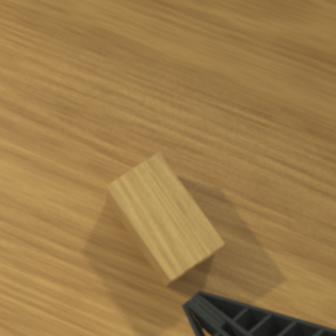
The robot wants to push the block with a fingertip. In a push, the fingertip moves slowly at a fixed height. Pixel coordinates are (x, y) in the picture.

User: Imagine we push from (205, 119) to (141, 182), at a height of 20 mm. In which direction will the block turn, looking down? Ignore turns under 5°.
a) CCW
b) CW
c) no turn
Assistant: a
